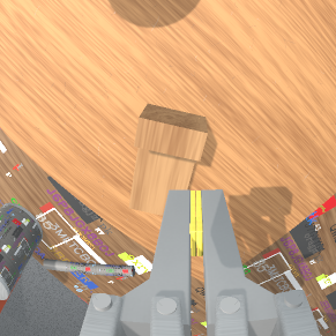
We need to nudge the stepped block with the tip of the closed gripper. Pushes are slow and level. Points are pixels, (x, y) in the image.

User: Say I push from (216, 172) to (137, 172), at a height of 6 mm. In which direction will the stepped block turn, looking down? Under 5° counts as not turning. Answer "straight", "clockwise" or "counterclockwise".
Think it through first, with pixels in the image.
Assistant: In the image, it goes mostly left.
The center of mass is at (166, 153).
The push's line passes below the center of mass.
Pushing left, below the center of mass, turns it clockwise.
Answer: clockwise
